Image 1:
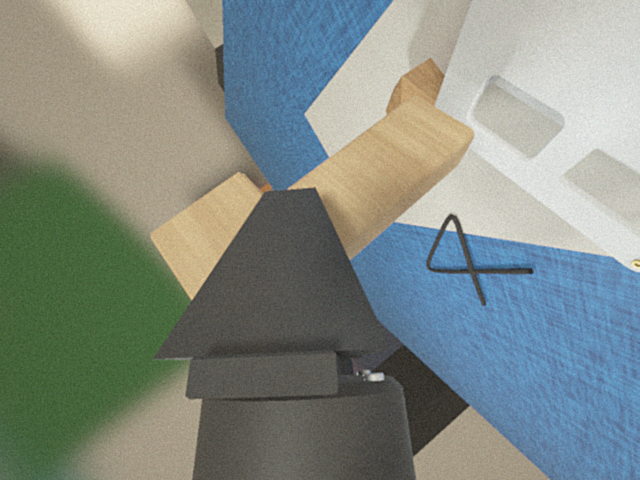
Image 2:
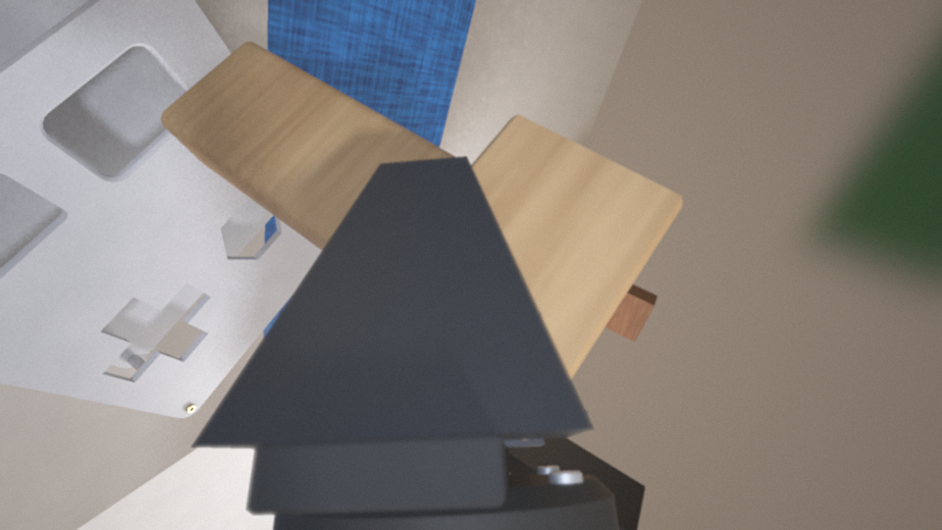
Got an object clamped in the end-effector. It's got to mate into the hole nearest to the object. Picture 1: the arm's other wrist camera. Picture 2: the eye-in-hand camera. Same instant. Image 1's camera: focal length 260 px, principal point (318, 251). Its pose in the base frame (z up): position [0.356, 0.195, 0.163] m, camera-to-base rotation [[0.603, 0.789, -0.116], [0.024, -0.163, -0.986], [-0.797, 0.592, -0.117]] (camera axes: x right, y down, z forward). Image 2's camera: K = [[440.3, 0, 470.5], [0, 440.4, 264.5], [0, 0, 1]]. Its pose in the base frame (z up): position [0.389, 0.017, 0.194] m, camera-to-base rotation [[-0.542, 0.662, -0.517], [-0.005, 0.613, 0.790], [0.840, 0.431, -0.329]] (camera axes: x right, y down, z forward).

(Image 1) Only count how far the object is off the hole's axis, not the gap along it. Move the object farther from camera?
No
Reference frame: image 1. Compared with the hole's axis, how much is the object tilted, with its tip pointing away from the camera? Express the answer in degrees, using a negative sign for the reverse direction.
5
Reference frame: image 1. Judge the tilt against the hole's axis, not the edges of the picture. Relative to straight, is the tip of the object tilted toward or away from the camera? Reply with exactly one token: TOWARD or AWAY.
AWAY
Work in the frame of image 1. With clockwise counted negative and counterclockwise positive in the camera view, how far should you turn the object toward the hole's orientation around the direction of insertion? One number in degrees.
-2°
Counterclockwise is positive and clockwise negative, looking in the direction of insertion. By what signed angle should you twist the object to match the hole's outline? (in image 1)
-2°
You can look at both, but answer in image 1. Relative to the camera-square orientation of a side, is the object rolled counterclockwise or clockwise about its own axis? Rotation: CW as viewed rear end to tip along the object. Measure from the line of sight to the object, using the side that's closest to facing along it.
counterclockwise
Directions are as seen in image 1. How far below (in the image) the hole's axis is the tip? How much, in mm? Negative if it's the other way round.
-15
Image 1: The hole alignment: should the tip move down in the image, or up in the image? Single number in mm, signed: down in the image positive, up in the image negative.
15
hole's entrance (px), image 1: (509, 119)
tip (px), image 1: (433, 133)
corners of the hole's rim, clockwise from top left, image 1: (490, 72), (567, 120), (526, 163), (465, 119)
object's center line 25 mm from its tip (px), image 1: (395, 164)
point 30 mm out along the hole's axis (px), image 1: (459, 157)
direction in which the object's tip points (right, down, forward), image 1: [0.75, -0.63, 0.20]
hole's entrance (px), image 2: (128, 115)
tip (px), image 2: (230, 106)
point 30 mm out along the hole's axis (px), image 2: (193, 150)
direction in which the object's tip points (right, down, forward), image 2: [-0.80, -0.52, 0.30]
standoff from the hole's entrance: 28 mm
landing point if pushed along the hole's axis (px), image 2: (169, 77)
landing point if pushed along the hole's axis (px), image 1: (478, 100)
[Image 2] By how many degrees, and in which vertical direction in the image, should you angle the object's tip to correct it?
6° down
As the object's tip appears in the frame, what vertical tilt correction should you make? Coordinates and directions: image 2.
Tip tilted down
